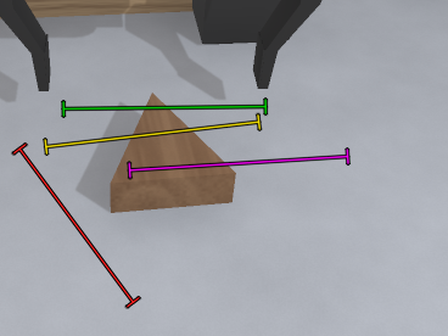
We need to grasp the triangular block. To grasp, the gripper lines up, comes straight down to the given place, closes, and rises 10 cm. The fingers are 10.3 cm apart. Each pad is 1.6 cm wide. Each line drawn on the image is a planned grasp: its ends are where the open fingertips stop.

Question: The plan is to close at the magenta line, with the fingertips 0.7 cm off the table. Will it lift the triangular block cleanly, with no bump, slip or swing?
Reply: No.
